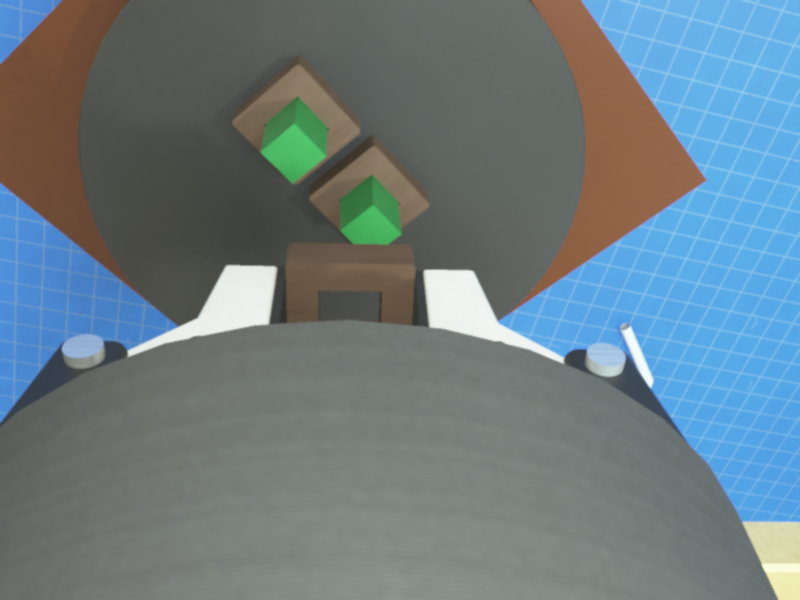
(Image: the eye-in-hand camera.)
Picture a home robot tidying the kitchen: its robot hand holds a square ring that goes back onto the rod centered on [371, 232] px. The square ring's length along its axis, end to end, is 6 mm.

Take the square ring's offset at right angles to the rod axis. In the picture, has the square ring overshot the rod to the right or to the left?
It has overshot to the left.
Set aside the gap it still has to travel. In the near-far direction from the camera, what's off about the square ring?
It's too near the camera.
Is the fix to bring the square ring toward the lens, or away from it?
Away from the lens, 11 mm.
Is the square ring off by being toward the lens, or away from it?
Toward the lens, 11 mm.
